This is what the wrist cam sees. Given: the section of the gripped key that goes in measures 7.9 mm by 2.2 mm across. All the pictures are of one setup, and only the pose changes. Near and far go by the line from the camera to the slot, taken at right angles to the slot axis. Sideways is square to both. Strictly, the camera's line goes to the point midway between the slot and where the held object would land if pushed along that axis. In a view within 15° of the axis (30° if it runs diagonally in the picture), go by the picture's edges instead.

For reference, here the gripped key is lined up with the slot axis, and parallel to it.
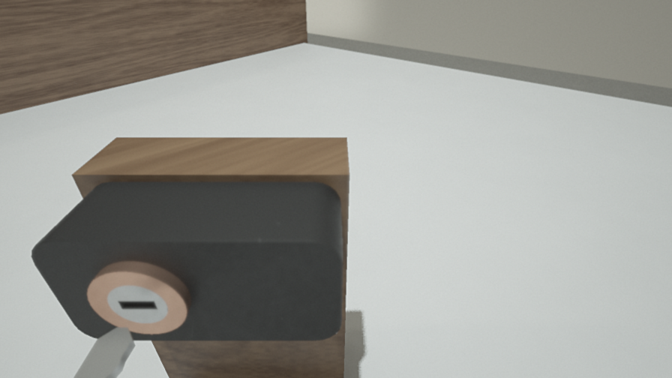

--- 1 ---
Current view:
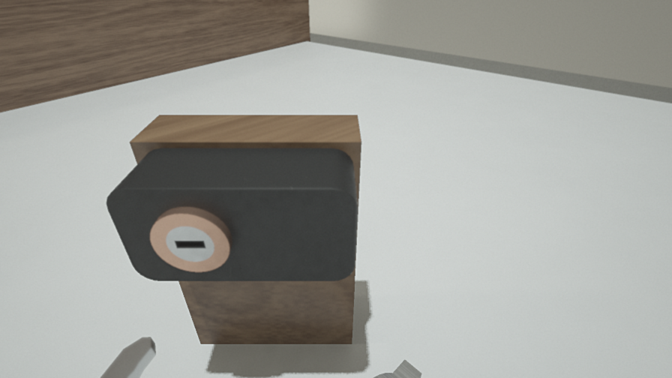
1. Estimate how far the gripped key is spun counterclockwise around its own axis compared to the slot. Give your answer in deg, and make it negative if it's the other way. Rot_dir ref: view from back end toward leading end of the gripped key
16
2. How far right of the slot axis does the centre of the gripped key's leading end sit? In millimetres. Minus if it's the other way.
1.2
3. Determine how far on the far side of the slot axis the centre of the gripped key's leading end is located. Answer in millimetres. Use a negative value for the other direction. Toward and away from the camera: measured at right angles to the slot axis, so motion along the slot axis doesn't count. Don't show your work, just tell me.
1.4
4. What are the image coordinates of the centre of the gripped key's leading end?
(148, 340)

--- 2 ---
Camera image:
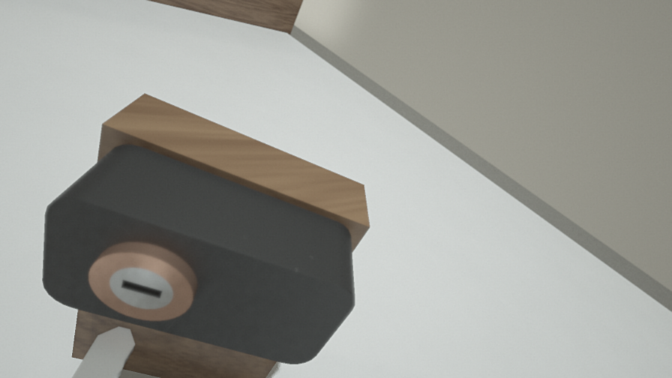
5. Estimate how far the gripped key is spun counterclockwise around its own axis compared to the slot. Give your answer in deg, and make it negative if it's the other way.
1
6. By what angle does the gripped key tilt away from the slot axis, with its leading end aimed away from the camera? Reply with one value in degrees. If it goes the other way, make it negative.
0
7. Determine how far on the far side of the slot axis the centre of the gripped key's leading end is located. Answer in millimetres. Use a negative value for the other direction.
7.2
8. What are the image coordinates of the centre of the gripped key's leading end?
(123, 330)

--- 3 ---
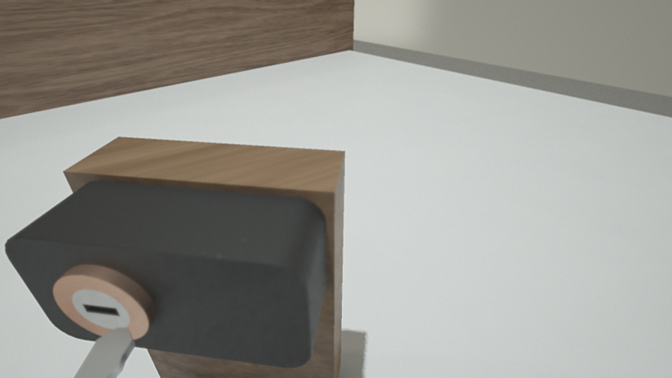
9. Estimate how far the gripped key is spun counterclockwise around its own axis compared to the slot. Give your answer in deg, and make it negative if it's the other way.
0
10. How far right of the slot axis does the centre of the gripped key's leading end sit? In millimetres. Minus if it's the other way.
6.8
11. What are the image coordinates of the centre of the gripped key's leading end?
(123, 330)

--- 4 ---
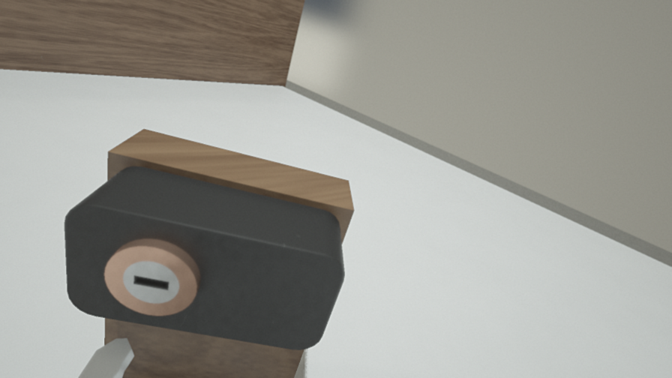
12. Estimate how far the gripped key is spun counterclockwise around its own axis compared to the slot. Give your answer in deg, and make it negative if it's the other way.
16
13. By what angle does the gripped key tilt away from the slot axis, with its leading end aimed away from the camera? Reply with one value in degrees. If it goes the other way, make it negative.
0
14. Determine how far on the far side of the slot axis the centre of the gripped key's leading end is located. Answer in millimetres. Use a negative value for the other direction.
5.2
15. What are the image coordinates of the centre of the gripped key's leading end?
(122, 341)

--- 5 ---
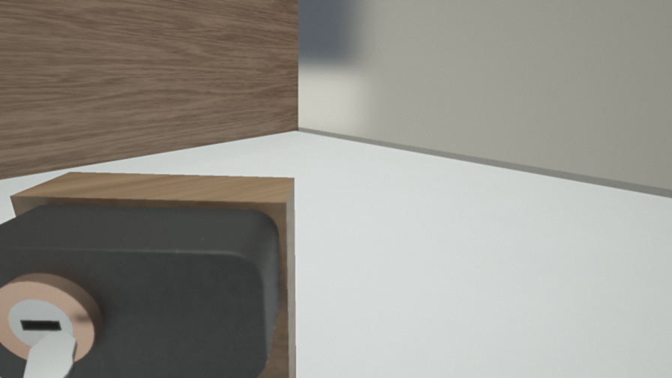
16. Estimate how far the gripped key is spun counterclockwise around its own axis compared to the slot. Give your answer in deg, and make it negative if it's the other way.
-7
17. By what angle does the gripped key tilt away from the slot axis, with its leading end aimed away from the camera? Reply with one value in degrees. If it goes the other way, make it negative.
7
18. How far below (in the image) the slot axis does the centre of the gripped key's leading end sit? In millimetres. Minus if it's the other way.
3.8
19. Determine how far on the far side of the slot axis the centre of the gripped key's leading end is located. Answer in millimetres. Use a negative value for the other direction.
-4.2
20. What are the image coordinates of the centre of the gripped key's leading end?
(57, 334)

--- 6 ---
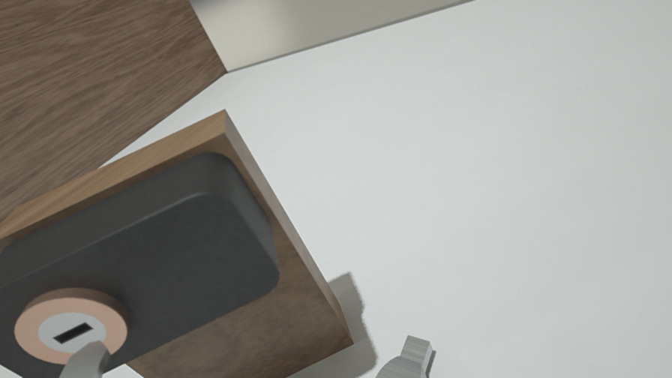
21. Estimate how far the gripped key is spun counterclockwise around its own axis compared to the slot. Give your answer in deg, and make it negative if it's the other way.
-17
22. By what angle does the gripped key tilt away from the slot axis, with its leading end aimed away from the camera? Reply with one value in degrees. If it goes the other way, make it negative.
2
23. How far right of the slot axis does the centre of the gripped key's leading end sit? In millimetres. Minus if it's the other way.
5.4
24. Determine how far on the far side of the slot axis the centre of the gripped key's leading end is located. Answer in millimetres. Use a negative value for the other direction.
-5.8
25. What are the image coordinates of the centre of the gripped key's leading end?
(96, 344)

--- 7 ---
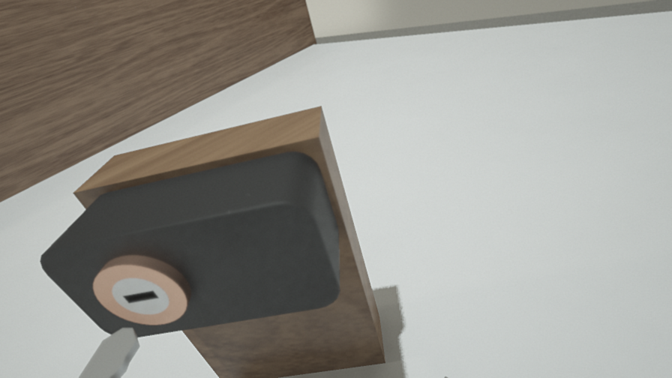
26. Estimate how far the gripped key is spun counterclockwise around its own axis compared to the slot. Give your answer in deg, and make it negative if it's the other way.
-10
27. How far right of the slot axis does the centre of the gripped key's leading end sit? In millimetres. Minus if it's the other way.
1.5
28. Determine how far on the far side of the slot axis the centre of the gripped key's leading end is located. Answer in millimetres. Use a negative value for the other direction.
-3.8
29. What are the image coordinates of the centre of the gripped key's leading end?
(129, 331)
